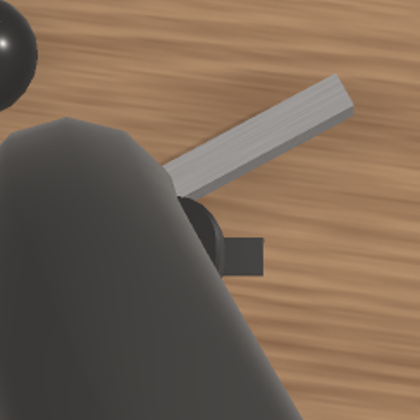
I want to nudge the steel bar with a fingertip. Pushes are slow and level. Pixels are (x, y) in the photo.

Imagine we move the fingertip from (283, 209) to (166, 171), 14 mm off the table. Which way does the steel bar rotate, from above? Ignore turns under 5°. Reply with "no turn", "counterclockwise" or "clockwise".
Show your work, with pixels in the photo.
In the photo, it goes mostly left.
The center of mass is at (244, 148).
The push's line passes below the center of mass.
Pushing left, below the center of mass, turns it clockwise.
Answer: clockwise
